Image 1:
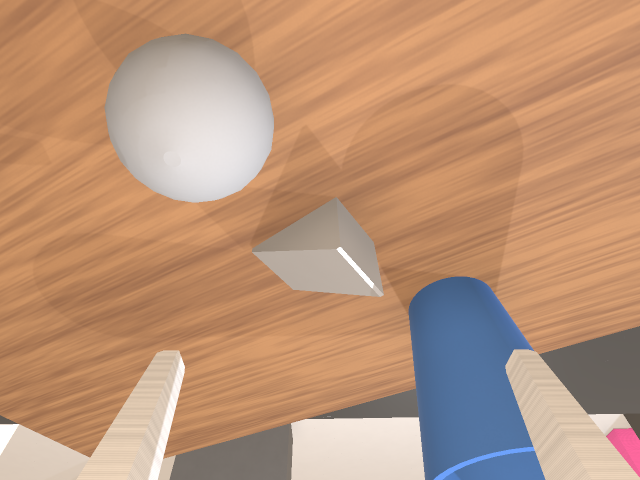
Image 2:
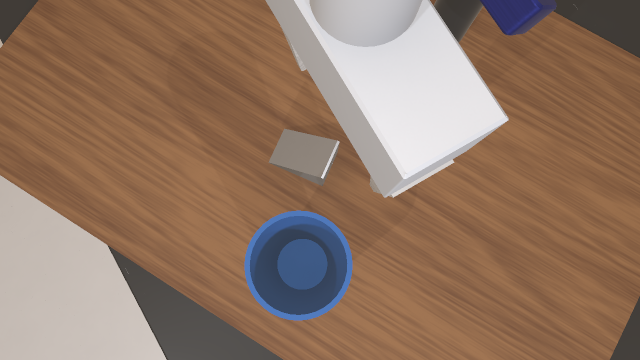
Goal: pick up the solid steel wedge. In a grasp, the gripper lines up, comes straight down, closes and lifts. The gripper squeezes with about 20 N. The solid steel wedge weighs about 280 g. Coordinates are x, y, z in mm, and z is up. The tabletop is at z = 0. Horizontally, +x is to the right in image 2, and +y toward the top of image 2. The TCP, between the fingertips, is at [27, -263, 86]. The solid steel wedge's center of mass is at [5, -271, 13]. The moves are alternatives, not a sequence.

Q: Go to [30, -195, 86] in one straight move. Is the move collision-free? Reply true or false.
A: true

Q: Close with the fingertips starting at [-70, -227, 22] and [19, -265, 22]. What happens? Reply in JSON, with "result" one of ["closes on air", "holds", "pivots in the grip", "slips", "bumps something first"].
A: {"result": "bumps something first"}

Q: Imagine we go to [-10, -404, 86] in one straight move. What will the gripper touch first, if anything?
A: The cup

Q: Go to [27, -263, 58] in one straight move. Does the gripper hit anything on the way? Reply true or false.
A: false
